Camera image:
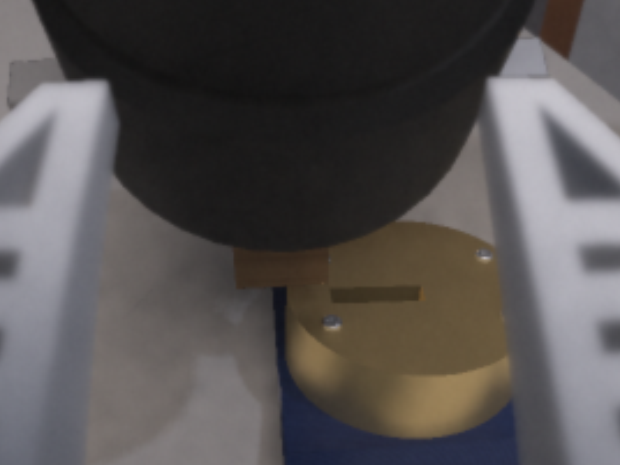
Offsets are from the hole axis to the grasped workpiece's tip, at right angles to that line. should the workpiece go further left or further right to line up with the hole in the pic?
further right
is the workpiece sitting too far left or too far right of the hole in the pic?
too far left
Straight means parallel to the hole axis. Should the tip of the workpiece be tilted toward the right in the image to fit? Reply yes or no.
no
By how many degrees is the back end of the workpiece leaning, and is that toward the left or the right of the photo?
3°, toward the left.
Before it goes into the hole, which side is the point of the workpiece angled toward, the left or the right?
It's angled toward the right.
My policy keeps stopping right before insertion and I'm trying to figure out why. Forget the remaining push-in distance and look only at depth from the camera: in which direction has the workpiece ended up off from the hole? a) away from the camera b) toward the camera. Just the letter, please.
b
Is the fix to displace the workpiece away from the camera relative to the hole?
Yes
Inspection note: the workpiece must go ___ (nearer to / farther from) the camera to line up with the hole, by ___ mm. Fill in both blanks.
Farther from, 6 mm
